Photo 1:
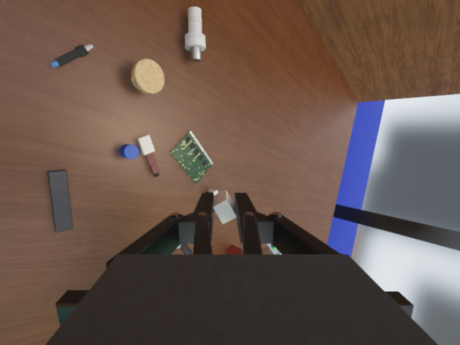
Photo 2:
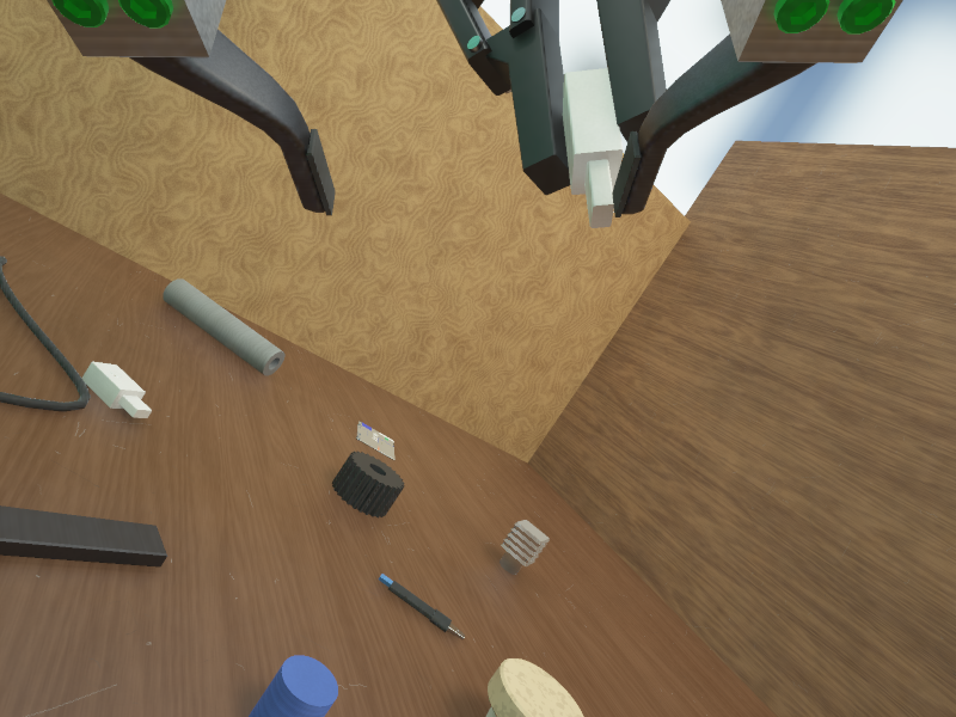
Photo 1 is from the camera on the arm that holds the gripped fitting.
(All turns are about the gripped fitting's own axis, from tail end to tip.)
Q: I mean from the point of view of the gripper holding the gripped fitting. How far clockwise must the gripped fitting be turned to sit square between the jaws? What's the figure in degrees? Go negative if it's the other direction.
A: +28

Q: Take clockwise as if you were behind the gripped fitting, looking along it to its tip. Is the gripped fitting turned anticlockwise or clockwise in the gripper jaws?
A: Anticlockwise
